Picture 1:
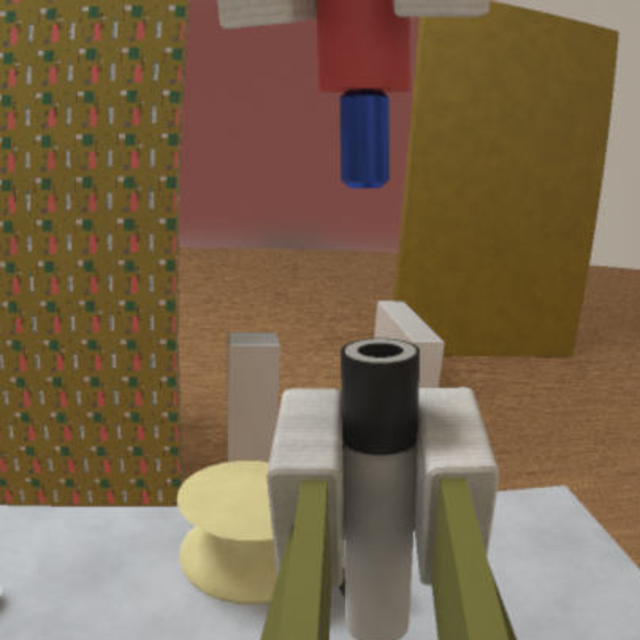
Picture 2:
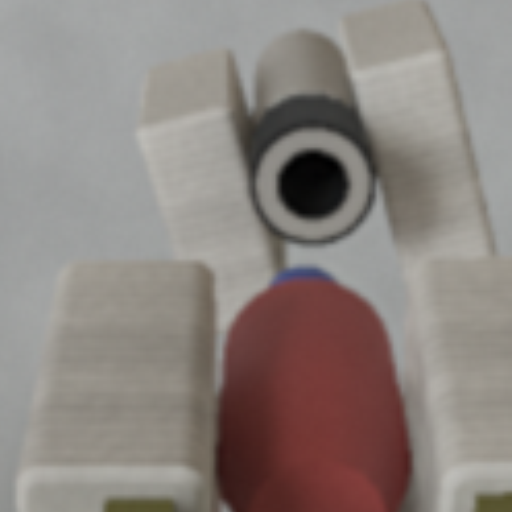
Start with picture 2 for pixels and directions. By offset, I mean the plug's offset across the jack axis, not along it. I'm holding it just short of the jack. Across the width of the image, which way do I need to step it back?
To the right.
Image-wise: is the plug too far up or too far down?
Too far down
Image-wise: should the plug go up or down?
Up
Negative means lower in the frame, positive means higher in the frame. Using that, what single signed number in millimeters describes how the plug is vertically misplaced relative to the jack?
-2.8 mm
